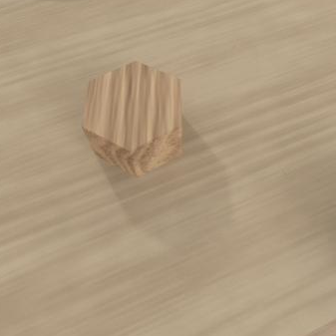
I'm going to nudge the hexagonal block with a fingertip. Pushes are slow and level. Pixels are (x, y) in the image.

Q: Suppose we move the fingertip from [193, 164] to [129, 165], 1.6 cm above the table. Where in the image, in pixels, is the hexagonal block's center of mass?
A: [136, 119]

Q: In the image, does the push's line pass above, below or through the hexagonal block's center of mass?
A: Below it

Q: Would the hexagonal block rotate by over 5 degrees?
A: Yes
